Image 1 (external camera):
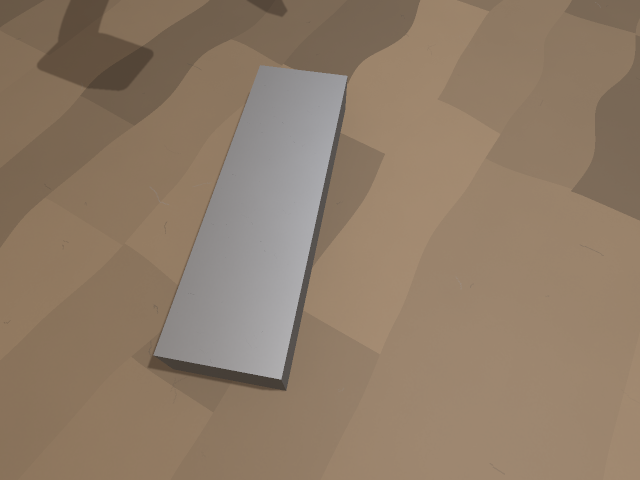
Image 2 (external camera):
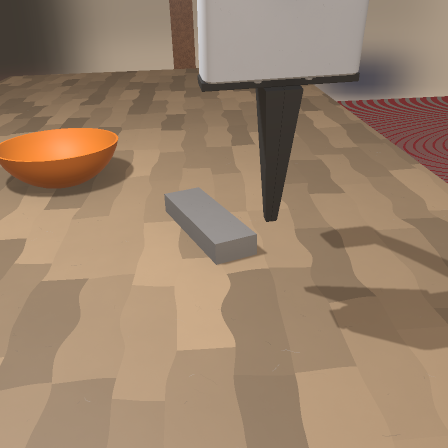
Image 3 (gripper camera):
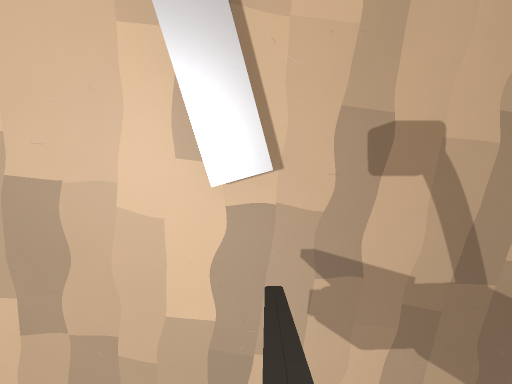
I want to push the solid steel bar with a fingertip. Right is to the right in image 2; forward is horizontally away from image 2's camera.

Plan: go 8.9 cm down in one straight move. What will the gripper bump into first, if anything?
The table
